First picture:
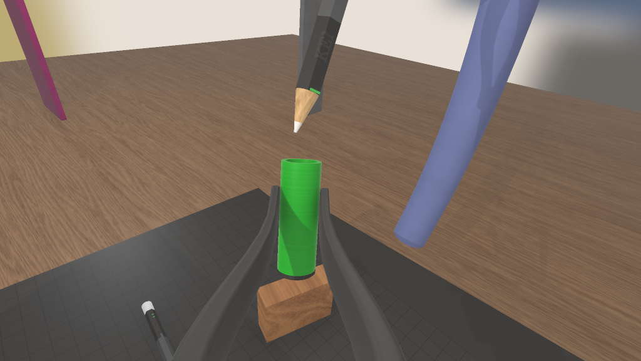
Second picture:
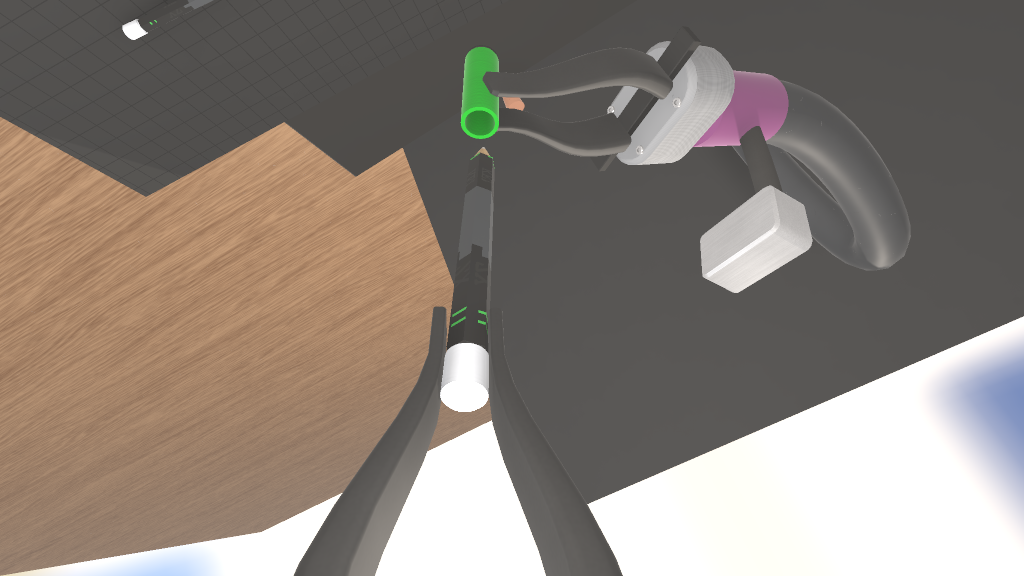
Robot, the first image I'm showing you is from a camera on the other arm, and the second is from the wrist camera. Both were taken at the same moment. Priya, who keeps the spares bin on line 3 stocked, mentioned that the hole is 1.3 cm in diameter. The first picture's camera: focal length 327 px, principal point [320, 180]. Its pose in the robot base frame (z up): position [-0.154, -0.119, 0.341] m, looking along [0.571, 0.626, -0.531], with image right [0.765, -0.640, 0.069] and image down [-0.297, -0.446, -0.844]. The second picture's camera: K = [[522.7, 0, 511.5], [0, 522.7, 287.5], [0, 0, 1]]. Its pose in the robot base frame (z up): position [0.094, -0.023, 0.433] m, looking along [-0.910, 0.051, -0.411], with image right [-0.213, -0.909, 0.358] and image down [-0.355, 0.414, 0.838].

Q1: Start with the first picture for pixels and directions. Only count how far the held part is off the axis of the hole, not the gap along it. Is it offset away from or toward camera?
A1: Toward

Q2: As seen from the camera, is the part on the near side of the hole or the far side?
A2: near

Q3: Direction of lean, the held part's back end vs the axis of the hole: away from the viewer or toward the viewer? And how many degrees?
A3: Away, 6.3°

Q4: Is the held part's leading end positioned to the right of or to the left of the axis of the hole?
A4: Left

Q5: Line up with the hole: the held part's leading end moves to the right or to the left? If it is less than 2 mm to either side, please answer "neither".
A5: Right

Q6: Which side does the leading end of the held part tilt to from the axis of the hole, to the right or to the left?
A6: Left

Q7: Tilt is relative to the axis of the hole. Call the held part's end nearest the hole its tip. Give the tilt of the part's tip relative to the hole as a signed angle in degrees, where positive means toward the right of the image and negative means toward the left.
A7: -14.3°
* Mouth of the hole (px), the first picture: [301, 161]
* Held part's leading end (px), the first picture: [295, 132]
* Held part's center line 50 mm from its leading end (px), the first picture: [333, 7]
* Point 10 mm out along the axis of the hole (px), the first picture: [302, 136]
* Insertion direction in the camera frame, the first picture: [-0.06, 0.98, 0.17]
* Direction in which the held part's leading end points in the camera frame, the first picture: [-0.30, 0.95, 0.04]
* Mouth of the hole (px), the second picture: [479, 123]
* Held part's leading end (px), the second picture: [483, 147]
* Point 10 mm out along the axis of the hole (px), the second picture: [479, 138]
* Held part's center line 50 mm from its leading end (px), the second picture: [478, 207]
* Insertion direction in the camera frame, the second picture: [-0.01, -0.81, 0.58]
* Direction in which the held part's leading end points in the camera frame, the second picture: [-0.01, -0.63, 0.78]
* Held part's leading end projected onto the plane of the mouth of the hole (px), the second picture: [483, 130]
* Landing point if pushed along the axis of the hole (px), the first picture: [293, 161]
